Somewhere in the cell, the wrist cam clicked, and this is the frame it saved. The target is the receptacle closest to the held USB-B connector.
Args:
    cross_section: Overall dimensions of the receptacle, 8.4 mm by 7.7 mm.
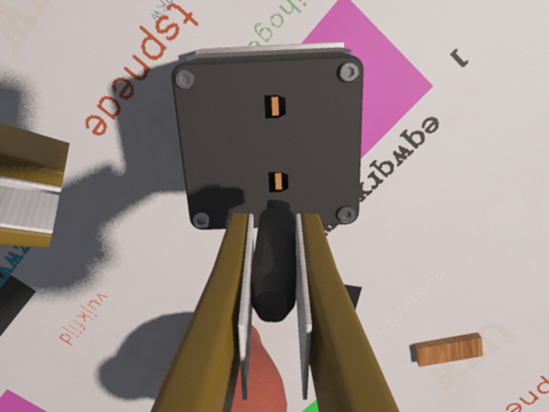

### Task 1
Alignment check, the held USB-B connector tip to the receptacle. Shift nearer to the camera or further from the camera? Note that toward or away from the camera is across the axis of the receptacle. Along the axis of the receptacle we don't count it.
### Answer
nearer
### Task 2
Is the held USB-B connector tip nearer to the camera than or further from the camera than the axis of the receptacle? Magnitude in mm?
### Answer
further, 0.8 mm
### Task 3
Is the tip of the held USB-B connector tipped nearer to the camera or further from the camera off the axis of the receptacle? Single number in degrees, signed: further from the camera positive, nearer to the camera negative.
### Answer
-4
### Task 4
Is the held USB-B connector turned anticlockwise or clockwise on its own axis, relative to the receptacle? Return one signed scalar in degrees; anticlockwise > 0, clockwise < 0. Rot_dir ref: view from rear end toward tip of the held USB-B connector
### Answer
-3
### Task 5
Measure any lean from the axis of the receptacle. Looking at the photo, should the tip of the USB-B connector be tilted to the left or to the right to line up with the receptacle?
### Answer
To the left.
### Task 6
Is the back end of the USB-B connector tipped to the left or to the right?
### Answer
left
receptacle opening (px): (278, 182)
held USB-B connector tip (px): (278, 210)
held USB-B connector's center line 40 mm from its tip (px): (273, 283)
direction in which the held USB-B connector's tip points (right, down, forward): [0.04, -0.44, 0.90]
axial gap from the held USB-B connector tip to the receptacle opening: 27.0 mm
